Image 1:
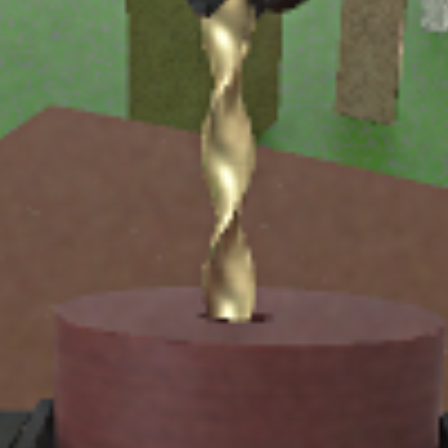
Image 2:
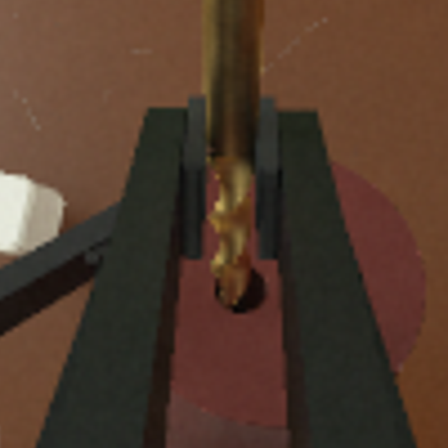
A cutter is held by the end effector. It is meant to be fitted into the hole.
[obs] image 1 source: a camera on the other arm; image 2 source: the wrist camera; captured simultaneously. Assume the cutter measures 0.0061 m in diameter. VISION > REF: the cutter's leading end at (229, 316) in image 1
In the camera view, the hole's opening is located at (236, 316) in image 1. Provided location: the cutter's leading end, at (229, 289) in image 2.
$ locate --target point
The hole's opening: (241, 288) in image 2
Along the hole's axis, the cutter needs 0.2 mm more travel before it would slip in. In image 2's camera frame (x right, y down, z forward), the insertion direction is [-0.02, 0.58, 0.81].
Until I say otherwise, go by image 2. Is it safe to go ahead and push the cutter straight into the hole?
No. Move the cutter 1.8 mm right. Then push it straight in.
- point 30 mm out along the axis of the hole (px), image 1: (243, 54)
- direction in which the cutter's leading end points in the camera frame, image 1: [0.01, 0.98, 0.19]
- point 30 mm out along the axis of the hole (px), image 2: (250, 199)
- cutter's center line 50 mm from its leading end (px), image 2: (232, 107)
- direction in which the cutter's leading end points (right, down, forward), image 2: [0.00, 0.60, 0.80]
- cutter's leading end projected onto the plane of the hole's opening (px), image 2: (229, 290)
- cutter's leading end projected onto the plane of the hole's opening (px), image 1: (229, 318)

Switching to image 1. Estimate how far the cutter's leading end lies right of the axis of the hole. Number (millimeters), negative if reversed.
-0.8

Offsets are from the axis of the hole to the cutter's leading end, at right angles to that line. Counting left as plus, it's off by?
0.8 mm
